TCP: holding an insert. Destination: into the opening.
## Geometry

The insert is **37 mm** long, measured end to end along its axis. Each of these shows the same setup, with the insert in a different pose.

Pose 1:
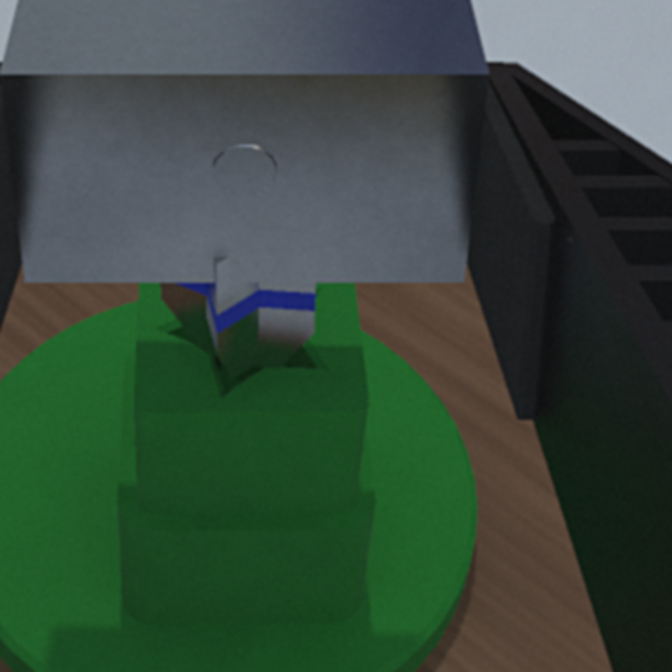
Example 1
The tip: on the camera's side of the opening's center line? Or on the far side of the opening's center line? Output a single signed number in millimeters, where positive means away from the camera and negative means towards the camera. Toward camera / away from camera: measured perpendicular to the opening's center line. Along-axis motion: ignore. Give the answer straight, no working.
-4
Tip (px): (244, 350)
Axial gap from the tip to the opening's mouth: 1 mm

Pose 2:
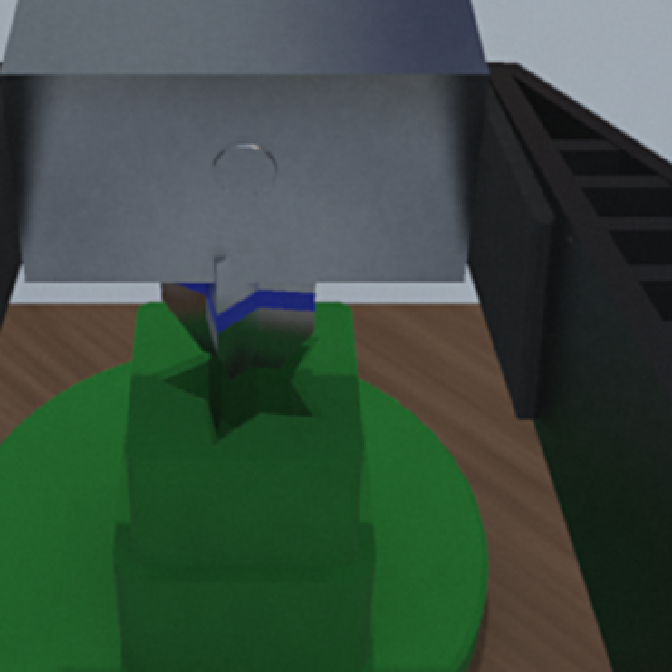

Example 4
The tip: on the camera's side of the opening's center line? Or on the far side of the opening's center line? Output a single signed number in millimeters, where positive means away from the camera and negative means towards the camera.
0
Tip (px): (244, 350)
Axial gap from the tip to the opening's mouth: 3 mm

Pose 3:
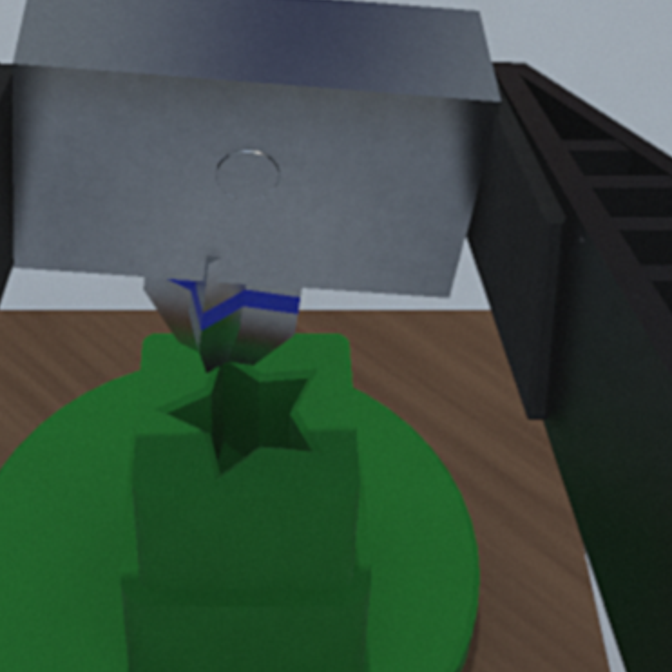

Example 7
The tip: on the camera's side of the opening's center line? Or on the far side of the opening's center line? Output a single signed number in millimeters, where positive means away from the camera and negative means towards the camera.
-1
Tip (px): (220, 345)
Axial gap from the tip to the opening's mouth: 10 mm

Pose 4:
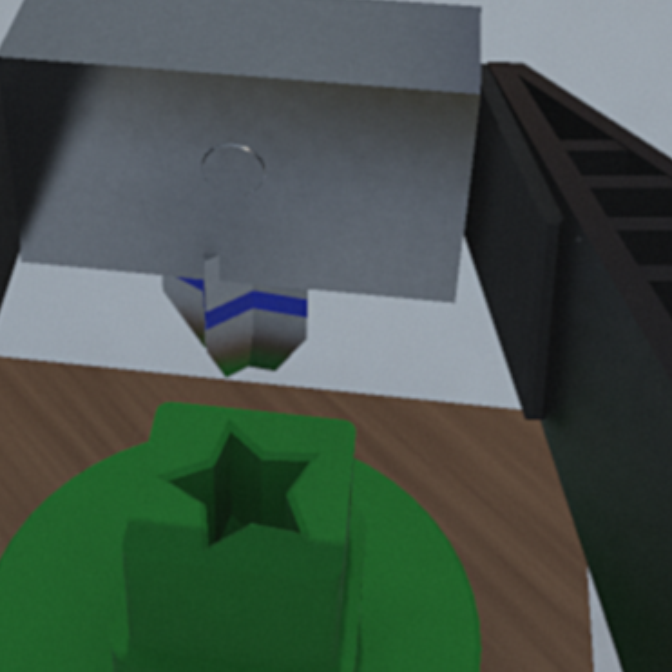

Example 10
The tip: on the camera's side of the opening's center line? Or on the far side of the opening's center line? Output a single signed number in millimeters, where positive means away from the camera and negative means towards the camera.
0
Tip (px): (244, 350)
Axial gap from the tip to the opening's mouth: 20 mm

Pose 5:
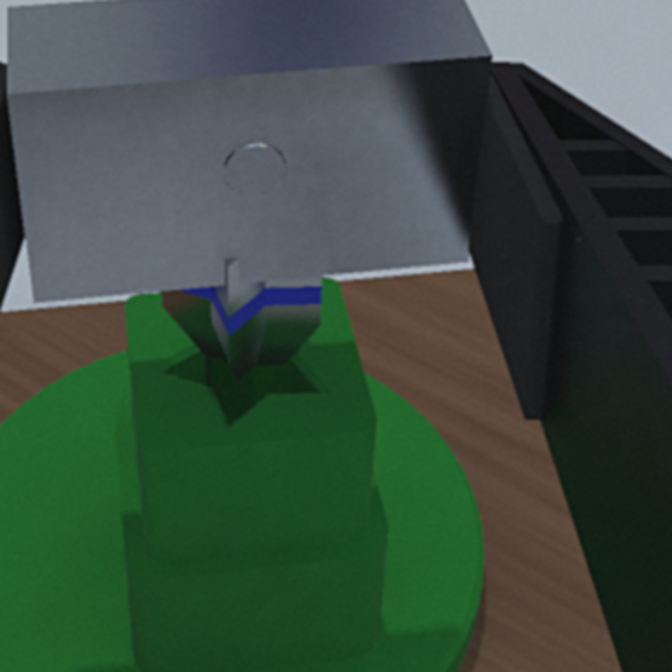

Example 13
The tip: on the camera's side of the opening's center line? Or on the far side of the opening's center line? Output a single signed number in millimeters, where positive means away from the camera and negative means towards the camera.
0
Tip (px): (245, 350)
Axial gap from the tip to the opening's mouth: 1 mm

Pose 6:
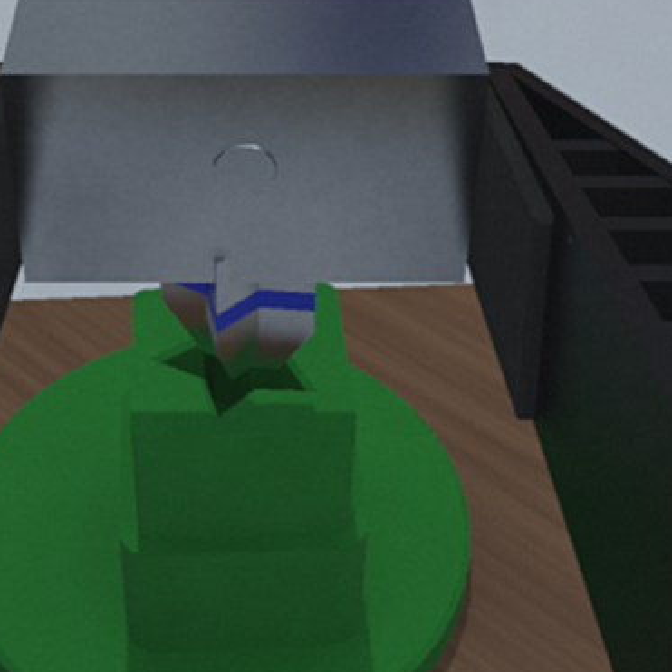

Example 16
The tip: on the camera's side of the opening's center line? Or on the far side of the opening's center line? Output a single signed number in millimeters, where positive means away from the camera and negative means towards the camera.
-7
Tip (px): (244, 350)
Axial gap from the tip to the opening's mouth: 7 mm

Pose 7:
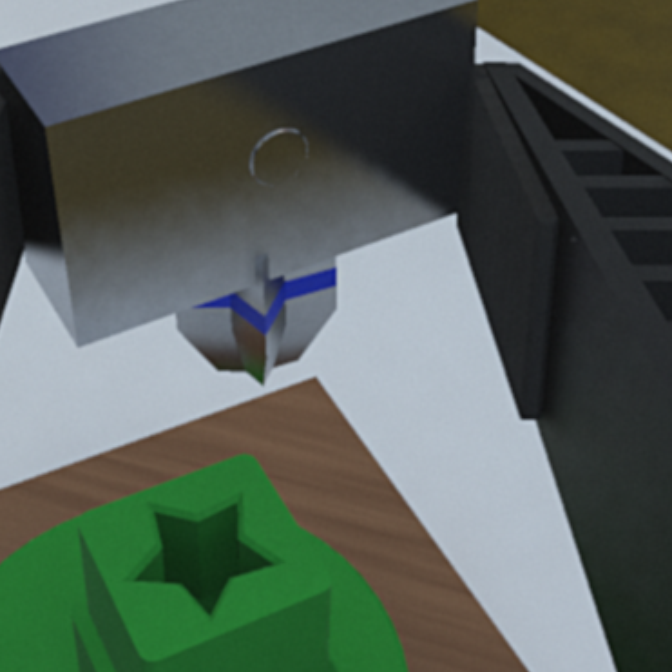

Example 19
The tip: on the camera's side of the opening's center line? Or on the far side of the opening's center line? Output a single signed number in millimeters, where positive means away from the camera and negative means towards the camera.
-2
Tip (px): (256, 357)
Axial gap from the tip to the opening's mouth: 32 mm

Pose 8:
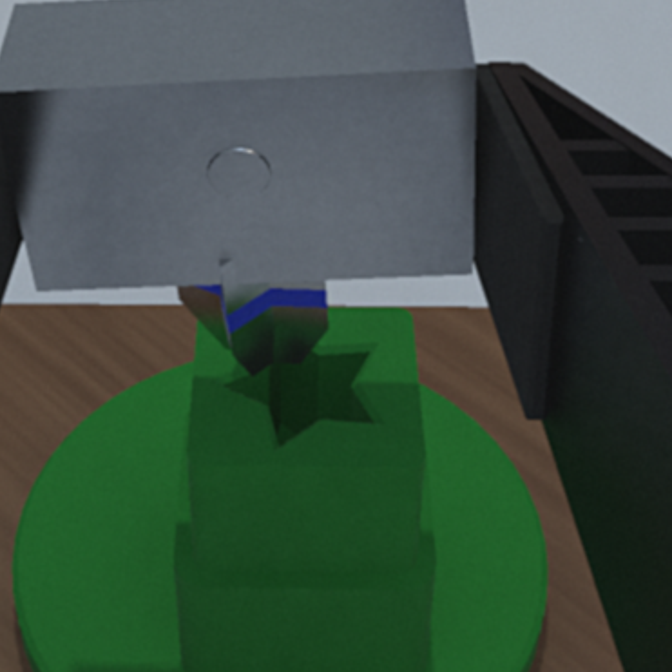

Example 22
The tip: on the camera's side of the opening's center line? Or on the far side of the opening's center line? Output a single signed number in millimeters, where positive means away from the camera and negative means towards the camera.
1
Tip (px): (266, 346)
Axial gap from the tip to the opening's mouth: 4 mm
